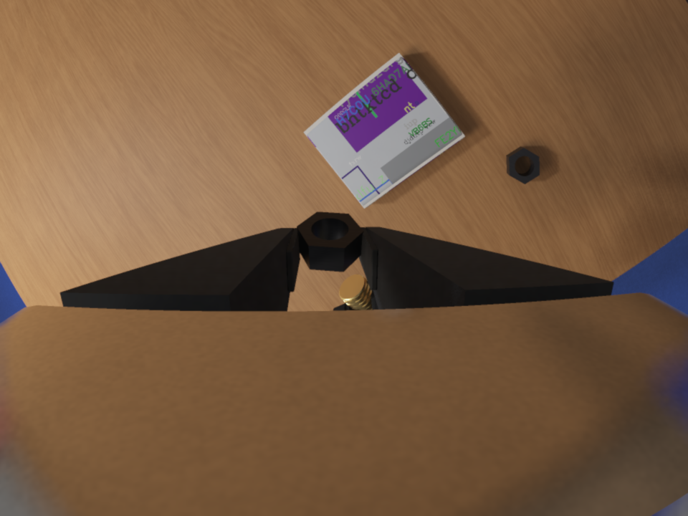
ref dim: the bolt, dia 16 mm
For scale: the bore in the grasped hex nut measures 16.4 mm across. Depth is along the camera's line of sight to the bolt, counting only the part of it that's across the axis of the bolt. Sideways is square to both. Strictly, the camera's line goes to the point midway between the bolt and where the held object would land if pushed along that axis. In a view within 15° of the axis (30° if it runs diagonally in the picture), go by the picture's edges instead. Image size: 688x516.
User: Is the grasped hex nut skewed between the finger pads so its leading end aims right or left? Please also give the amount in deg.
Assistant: 0.0°
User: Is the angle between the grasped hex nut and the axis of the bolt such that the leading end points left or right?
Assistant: left
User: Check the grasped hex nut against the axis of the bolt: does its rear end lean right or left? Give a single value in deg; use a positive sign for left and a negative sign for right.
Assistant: -31.7
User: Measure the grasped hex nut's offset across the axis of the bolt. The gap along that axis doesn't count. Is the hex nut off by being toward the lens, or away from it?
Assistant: Away from the lens, 2.5 mm.
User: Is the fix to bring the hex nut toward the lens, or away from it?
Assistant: Toward the lens, 2.5 mm.
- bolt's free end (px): (351, 286)
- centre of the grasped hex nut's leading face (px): (329, 252)
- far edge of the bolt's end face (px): (345, 279)
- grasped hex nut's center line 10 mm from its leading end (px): (329, 235)
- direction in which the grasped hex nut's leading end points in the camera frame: [-0.02, 0.75, 0.66]
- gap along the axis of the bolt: 21.7 mm
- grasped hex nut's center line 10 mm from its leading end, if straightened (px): (317, 239)
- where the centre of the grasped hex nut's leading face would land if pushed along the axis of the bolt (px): (354, 279)
